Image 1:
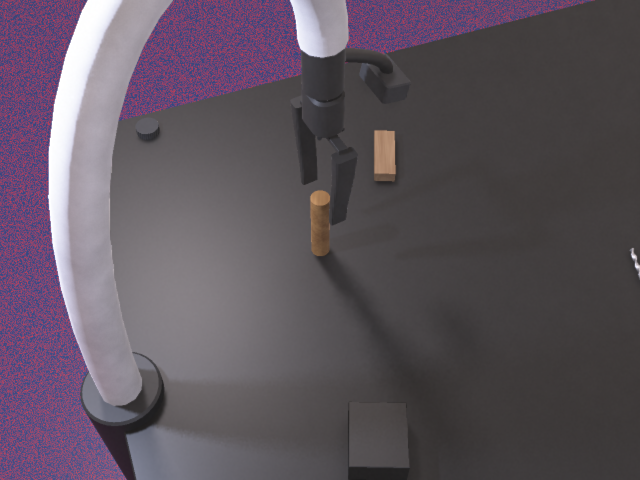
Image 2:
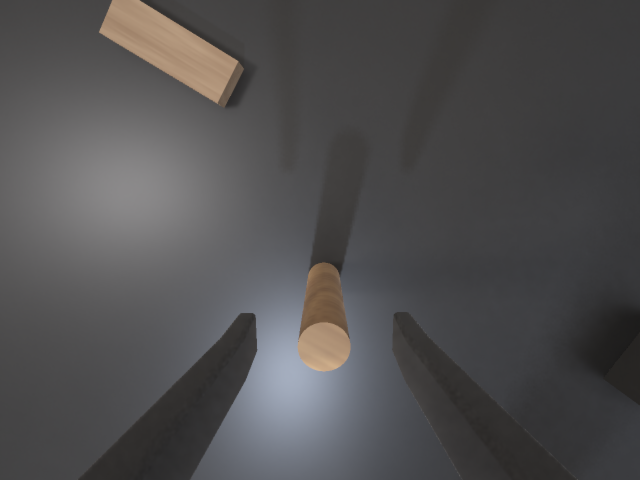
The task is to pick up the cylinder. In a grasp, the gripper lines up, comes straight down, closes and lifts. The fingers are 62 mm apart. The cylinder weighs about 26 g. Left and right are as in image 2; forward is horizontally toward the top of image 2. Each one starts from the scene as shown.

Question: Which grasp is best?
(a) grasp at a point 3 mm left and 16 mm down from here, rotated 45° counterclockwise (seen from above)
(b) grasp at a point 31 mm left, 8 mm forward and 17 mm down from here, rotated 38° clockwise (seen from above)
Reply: (a)

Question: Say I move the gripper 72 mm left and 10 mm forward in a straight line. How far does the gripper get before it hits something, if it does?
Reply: About 21 mm

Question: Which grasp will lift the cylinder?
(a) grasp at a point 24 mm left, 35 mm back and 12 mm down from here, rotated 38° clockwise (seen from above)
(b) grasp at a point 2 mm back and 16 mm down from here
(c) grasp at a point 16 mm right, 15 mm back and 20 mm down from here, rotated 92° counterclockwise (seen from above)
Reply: (b)

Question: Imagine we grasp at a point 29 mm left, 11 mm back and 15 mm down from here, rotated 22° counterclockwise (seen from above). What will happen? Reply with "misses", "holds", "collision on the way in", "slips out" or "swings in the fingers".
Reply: collision on the way in

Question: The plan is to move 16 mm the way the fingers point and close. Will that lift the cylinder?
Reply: Yes.

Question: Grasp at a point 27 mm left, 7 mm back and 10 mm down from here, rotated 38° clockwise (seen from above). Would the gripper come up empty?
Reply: Yes

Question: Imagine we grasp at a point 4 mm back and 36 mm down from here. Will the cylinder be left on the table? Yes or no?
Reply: No

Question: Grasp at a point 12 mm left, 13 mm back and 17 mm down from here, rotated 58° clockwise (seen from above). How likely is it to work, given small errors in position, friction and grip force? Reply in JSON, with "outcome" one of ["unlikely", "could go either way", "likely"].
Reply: {"outcome": "could go either way"}

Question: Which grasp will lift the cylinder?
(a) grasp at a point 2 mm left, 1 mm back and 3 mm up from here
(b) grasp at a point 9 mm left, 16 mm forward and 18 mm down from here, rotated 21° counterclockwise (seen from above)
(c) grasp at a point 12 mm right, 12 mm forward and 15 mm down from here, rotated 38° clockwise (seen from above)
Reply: (a)
